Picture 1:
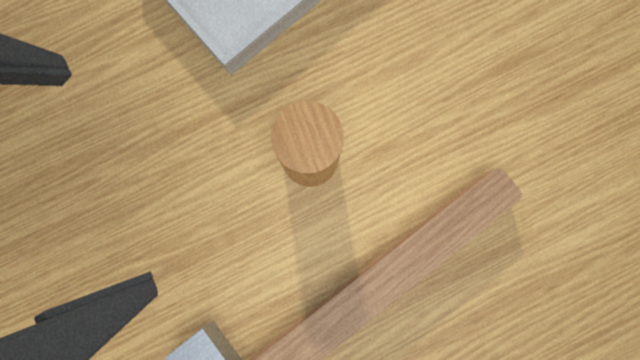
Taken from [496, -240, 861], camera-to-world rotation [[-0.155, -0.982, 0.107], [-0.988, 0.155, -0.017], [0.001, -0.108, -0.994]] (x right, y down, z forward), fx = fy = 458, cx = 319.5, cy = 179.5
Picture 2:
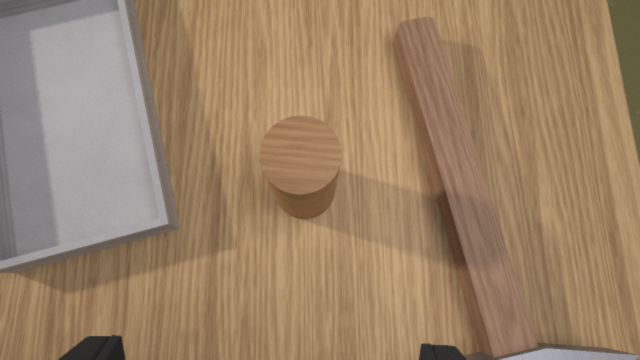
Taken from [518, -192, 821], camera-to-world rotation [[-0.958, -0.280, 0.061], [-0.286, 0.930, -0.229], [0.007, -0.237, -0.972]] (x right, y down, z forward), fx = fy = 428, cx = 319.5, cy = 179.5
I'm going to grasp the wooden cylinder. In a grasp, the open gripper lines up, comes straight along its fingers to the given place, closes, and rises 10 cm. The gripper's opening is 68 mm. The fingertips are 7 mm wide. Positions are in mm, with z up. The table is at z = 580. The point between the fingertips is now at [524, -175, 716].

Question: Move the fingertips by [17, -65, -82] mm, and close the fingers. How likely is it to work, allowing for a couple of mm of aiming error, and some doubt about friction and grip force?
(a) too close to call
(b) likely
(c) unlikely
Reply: b

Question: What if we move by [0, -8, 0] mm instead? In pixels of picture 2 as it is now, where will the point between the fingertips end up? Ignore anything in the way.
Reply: [282, 315]

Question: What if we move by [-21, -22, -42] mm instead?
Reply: [364, 283]

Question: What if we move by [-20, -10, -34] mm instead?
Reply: [355, 320]

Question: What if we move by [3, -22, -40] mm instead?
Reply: [295, 263]

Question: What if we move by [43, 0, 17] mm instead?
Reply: [58, 297]
